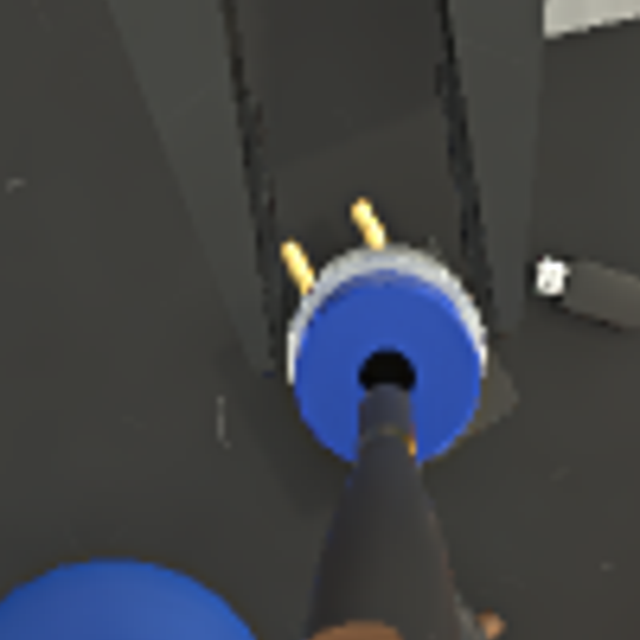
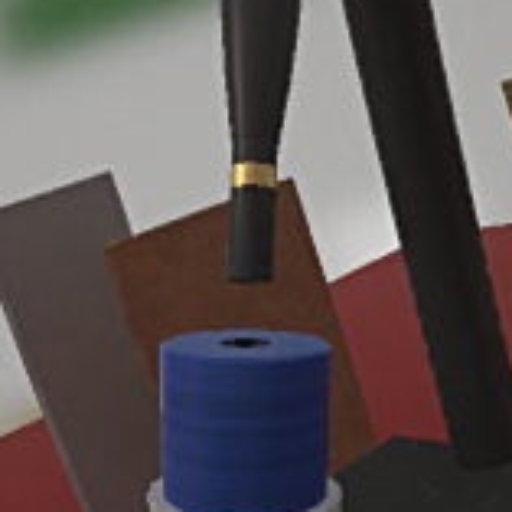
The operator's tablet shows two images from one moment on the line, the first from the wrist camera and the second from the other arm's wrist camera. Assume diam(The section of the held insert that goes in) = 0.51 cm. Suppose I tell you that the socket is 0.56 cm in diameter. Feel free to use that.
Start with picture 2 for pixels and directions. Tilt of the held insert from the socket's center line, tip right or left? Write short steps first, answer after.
Tip at (249, 281)
30 mm back along its center line: (260, 23)
If it were straight, that would be at (249, 5)
The difference has a component of 11.3 px right
At about 8.85 px/mm, that's 11.3 / 8.85 = 1.3 mm
Its rear end leans asin(1.3 / 30) = 2° that way, so its tip points left
Answer: left
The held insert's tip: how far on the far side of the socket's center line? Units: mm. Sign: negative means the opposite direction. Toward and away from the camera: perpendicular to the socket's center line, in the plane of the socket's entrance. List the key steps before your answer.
Tip at (249, 281), socket at (245, 342)
Gap along the axis ≈ 6.3 mm
Pushed straight in, it lands at (249, 339)
Its miss has a component of 3.2 px away from the camera
Scale that way ≈ 1.55 px/mm
Offset = 3.2 / 1.55 = 2.1 mm
Answer: 2.1
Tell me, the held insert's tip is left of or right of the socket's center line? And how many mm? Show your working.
Tip at (249, 281), socket at (245, 342)
Gap along the axis ≈ 6.3 mm
Pushed straight in, it lands at (249, 339)
Its miss has a component of 4.3 px right
Scale that way ≈ 9.29 px/mm
Offset = 4.3 / 9.29 = 0.5 mm
Answer: 0.5 mm right
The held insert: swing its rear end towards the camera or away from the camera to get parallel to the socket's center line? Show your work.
If it were straight, the held insert would be seen about 85° from end-on
It's seen about 96° from end-on
Its rear end leans 96 - 85 = 11° away from the camera, so its tip points towards the camera
Answer: towards
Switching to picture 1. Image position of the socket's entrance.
(387, 376)
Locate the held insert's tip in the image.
(386, 409)
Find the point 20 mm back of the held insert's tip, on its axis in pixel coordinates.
(384, 499)
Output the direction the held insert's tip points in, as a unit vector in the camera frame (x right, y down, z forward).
[0.03, -0.21, 0.98]
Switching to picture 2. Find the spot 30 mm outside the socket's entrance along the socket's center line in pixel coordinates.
(245, 58)
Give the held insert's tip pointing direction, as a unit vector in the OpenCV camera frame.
[-0.04, 0.99, -0.14]
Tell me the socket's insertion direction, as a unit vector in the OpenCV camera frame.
[0.00, 1.00, 0.06]
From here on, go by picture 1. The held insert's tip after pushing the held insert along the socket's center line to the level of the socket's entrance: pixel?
(385, 398)
